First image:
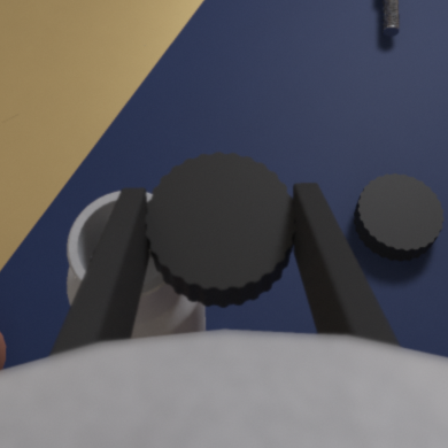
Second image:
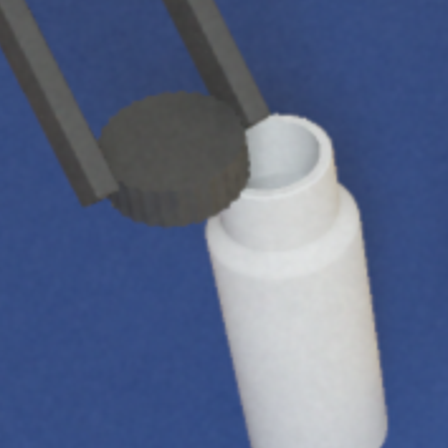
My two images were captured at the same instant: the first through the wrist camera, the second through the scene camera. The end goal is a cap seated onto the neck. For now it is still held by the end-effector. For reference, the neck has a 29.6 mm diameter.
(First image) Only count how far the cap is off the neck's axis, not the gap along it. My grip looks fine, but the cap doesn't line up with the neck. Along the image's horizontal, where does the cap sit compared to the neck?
To the right of it.

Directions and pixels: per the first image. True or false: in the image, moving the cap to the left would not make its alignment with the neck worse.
True

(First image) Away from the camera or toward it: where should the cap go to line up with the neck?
Away from it
